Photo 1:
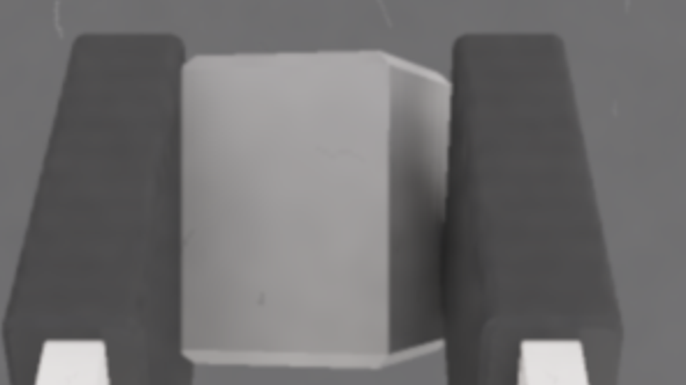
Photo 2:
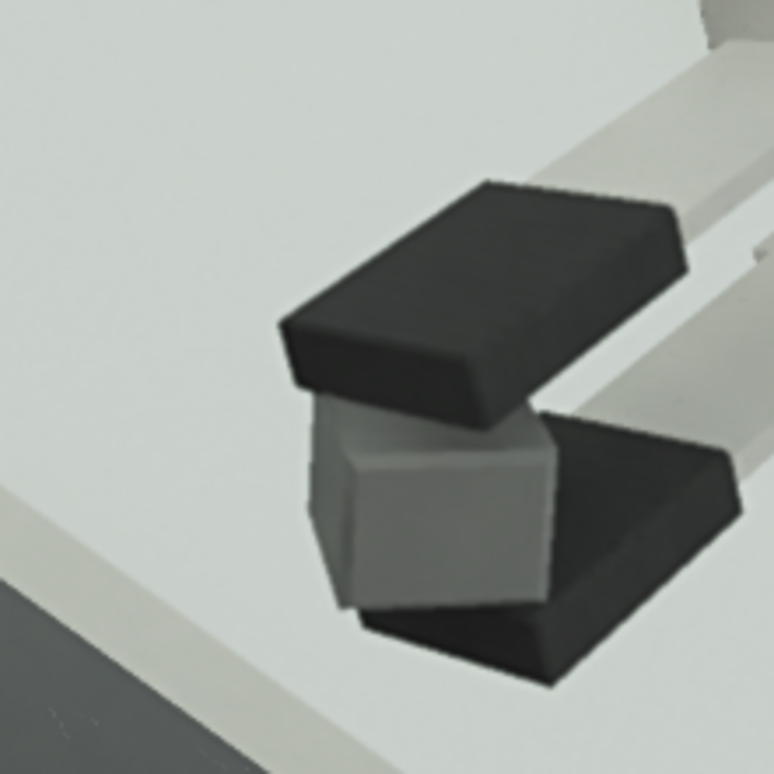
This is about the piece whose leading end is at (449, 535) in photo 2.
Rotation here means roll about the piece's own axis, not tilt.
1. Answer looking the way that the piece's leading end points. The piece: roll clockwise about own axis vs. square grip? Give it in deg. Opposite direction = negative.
-17
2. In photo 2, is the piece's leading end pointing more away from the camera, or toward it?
Toward
